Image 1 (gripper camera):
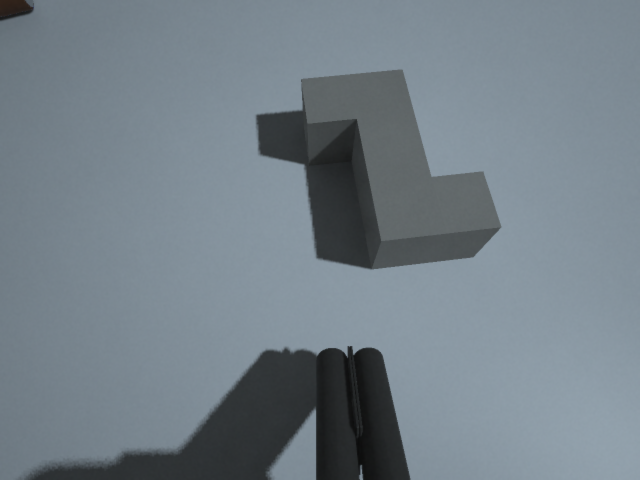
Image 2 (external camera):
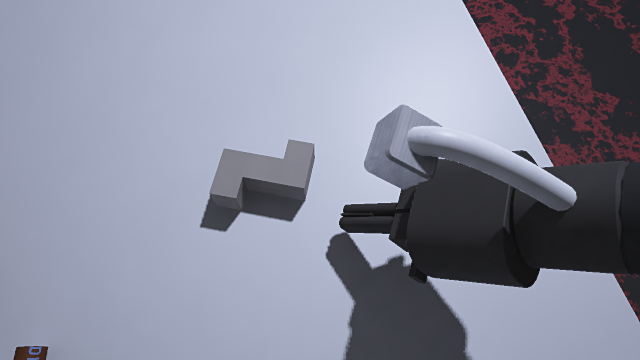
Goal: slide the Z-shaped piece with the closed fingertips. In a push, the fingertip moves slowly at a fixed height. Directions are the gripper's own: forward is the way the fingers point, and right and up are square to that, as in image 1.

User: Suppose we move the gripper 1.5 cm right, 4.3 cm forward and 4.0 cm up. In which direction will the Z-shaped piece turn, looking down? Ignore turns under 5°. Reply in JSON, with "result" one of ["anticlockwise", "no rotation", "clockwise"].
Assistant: {"result": "no rotation"}

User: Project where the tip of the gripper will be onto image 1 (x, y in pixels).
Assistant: [381, 207]

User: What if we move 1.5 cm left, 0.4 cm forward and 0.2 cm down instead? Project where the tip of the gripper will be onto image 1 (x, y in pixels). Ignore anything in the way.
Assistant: [305, 364]

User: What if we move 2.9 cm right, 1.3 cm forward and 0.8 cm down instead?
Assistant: [425, 359]

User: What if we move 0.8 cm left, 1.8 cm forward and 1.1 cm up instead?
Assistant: [324, 308]
